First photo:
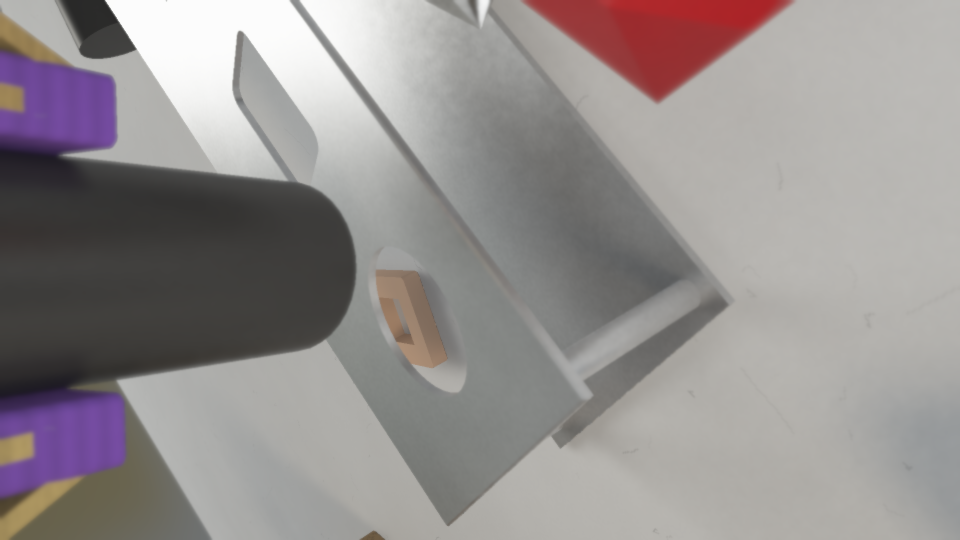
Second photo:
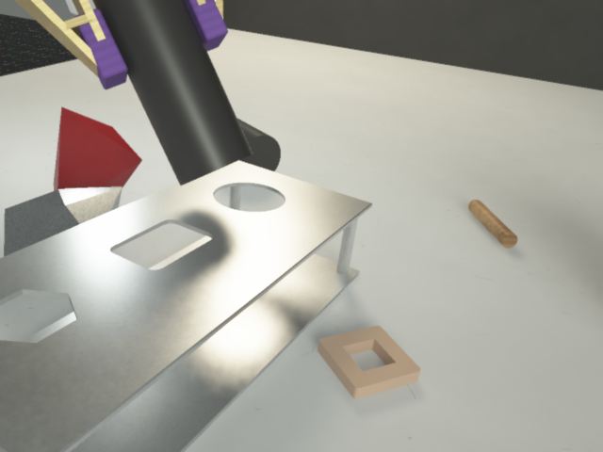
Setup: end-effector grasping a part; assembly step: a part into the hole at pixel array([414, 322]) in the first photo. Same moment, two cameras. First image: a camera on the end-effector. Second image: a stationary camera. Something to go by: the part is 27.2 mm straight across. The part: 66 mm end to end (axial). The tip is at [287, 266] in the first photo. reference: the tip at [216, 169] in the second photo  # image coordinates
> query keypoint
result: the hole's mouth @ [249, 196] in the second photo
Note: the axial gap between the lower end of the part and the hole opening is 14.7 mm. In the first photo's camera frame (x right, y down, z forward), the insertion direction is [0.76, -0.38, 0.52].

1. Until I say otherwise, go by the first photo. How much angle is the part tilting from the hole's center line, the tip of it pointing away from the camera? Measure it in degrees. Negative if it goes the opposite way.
31.9
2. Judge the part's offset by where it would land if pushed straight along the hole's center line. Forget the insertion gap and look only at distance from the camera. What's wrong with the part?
Too far from the camera.
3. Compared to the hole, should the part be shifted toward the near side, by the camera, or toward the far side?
Toward the near side, 3.0 mm.
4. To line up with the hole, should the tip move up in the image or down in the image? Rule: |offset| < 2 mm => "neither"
Down
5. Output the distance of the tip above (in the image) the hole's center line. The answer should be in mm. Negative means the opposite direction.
17.1
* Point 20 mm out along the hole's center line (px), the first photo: [310, 376]
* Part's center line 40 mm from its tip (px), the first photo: [56, 272]
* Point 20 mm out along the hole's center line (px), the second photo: [253, 146]
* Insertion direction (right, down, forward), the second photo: [-0.11, 0.89, 0.45]
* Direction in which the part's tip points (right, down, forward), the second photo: [0.40, 0.90, 0.16]
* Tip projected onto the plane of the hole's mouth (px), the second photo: [215, 208]
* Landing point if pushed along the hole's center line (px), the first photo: [364, 234]
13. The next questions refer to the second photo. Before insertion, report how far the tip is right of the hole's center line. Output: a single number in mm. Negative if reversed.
-12.3
